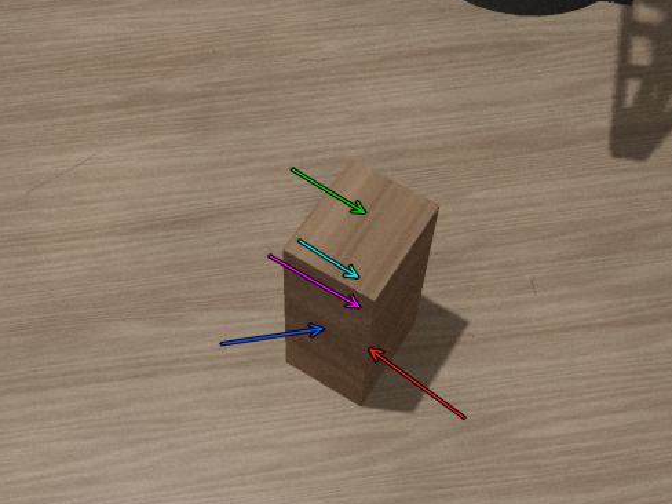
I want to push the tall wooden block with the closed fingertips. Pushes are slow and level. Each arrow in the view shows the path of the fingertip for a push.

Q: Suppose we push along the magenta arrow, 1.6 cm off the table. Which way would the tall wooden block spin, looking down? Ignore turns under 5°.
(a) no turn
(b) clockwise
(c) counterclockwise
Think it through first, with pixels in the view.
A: The push goes from (269, 256) to (358, 306).
In the view, it goes mostly right.
The center of mass is at (356, 290). Projected to the push's height, it's at (352, 323).
The push's line passes above the center of mass.
Pushing right, above the center of mass, turns it clockwise.
Answer: b
